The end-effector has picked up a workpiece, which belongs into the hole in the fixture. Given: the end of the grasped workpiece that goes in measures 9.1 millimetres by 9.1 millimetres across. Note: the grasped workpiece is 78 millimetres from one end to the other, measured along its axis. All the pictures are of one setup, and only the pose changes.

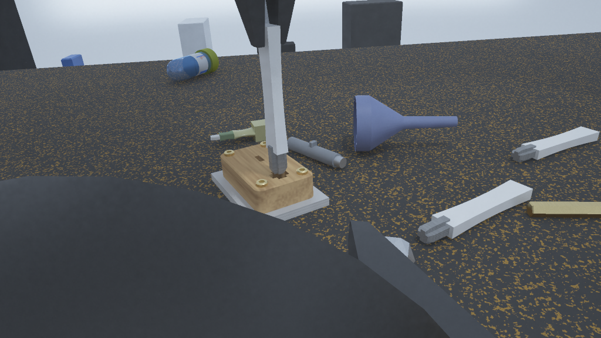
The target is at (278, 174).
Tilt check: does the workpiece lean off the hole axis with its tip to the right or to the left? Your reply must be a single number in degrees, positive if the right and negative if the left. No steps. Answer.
0.0
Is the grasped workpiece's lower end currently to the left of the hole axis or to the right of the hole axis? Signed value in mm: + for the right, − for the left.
0
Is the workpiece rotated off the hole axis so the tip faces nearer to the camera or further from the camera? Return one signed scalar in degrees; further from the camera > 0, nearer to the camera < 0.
0.0
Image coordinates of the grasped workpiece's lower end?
(278, 171)
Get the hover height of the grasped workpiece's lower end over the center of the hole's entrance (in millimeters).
2 mm

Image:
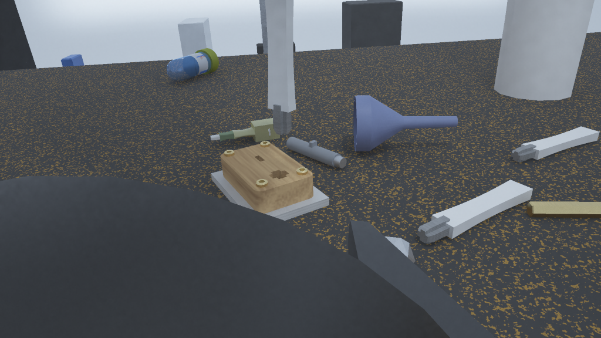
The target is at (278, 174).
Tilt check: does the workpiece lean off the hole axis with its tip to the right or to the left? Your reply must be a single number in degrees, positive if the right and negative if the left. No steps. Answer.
-2.5
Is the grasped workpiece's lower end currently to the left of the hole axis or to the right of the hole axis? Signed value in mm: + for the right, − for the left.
4
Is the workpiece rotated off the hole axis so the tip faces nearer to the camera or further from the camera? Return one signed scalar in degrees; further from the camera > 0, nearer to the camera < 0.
-1.0
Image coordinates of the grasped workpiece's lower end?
(282, 132)
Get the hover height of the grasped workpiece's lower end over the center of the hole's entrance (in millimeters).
24 mm

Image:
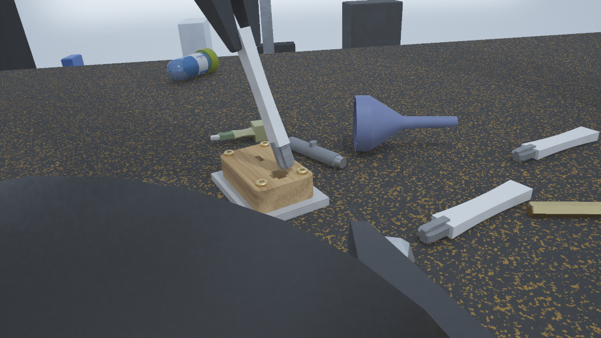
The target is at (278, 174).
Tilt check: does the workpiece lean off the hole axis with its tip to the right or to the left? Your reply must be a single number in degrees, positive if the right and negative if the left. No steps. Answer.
15.0
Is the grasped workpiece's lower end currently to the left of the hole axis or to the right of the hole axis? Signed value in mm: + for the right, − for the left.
5
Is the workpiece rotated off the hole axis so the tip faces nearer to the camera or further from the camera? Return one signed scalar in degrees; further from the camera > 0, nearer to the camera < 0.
-15.3
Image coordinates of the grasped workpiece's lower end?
(287, 167)
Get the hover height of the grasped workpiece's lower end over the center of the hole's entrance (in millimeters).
2 mm

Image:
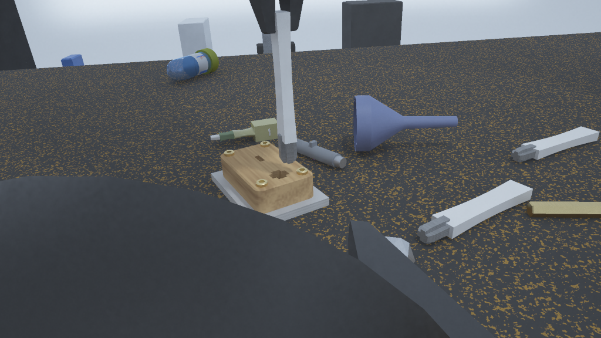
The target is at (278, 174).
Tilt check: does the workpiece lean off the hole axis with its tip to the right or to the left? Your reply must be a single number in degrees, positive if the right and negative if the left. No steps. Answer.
0.0
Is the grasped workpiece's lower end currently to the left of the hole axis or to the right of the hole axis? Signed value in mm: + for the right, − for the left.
6
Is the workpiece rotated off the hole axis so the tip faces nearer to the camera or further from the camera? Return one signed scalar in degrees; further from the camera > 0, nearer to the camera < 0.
0.0
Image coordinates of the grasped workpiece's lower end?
(288, 161)
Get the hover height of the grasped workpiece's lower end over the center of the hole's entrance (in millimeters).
7 mm

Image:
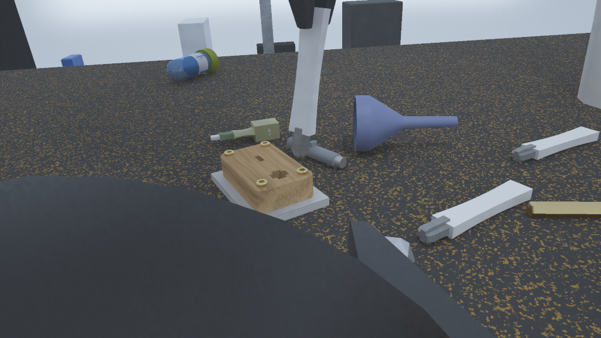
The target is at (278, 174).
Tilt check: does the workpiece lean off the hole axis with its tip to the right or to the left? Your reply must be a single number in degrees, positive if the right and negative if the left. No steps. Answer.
-8.8
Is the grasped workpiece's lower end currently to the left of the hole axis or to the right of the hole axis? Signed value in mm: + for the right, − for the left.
12
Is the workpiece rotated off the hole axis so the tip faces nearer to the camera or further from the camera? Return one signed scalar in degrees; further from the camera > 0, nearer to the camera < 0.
-3.4
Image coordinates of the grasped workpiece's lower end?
(299, 154)
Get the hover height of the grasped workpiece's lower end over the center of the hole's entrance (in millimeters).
9 mm

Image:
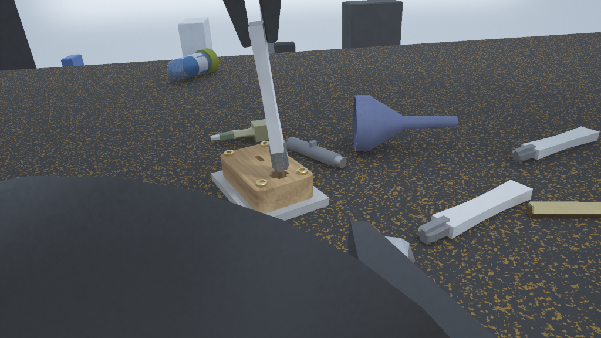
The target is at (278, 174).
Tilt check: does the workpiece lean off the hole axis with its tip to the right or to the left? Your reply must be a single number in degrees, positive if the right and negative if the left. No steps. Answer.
5.0
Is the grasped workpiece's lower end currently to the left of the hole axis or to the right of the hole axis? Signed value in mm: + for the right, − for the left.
2
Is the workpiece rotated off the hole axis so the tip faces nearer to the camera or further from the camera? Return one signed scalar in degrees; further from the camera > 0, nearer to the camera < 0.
2.7
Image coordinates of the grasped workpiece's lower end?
(281, 168)
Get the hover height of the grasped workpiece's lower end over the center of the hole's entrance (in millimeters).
4 mm

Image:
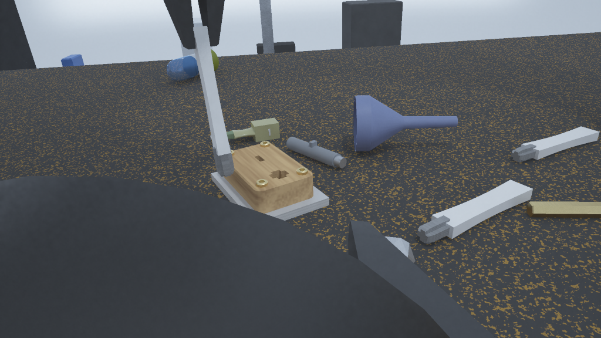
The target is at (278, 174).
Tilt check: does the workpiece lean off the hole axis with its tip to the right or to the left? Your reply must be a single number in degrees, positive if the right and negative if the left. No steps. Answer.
3.4
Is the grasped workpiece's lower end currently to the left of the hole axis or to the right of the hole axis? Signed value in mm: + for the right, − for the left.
-29
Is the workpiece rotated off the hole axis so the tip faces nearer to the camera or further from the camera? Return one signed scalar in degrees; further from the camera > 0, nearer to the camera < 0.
-8.3
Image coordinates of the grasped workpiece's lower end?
(226, 174)
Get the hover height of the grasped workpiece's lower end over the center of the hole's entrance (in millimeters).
2 mm

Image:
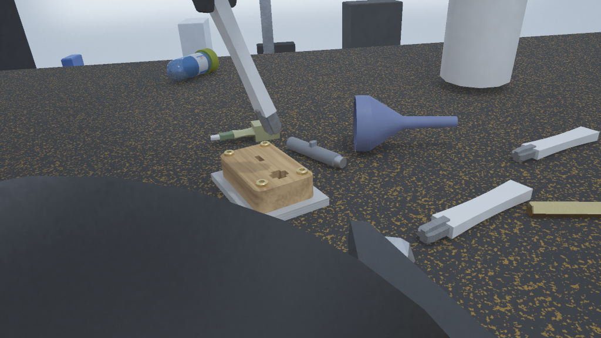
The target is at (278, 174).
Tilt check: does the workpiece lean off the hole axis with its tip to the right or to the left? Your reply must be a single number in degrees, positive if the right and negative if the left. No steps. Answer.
17.5
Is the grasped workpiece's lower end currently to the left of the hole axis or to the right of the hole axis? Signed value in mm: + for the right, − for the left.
-1
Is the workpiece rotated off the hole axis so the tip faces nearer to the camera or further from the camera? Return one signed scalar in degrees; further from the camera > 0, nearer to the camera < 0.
9.0
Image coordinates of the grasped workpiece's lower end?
(274, 131)
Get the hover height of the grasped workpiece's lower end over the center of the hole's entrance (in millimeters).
24 mm
